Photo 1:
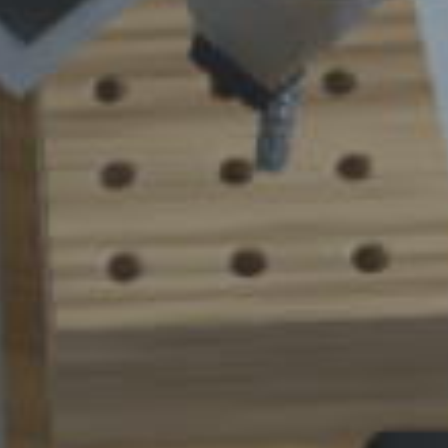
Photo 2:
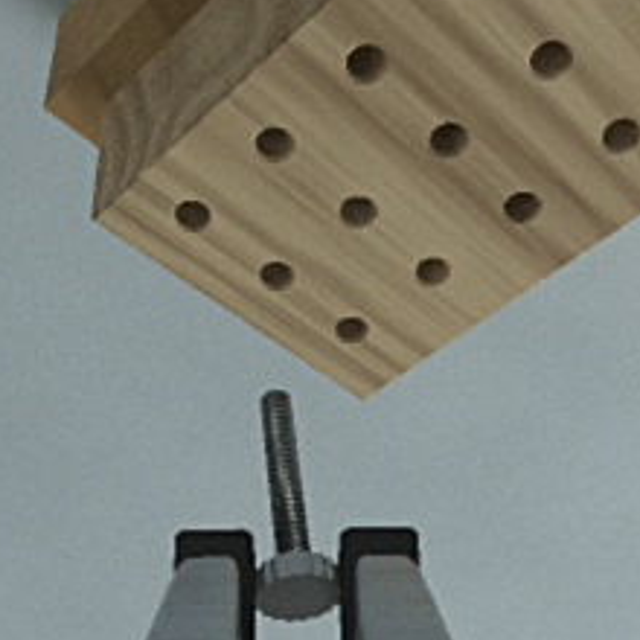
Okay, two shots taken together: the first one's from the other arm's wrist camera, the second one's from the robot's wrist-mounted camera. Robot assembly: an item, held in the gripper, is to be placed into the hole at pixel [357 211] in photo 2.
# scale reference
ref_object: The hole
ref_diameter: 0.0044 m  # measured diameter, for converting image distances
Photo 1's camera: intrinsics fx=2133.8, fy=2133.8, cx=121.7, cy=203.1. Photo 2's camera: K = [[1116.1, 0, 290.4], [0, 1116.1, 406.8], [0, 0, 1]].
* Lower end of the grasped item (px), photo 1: (270, 162)
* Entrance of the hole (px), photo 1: (234, 169)
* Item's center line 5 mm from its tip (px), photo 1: (275, 130)
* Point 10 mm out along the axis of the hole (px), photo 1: (239, 113)
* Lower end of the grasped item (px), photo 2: (275, 399)
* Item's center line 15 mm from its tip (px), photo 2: (286, 496)
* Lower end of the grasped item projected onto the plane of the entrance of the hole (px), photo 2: (270, 290)
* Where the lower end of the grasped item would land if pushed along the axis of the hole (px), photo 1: (258, 275)
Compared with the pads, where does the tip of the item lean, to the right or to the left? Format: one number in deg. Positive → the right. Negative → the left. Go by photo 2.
-4.9
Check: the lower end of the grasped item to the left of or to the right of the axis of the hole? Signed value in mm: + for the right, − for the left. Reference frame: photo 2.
-12.1
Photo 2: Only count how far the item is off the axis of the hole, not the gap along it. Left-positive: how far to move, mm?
-12.1 mm
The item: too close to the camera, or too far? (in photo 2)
Too far
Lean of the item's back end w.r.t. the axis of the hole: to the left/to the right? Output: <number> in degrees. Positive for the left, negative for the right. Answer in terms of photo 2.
-2.9
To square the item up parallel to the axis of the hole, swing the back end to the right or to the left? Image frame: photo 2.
Left
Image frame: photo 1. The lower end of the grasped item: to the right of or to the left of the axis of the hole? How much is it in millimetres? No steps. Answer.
Right, 4.2 mm
